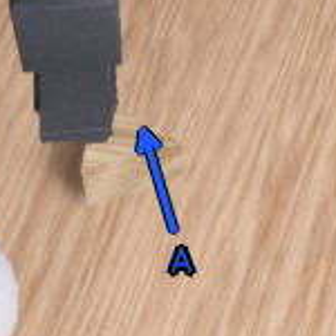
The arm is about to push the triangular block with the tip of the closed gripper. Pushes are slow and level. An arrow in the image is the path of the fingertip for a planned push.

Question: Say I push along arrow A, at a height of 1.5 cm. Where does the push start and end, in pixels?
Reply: From [173, 230] to [143, 131]

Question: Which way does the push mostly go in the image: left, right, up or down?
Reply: up

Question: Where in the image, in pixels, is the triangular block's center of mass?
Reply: [122, 154]

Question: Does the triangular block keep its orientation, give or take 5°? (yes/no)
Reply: no
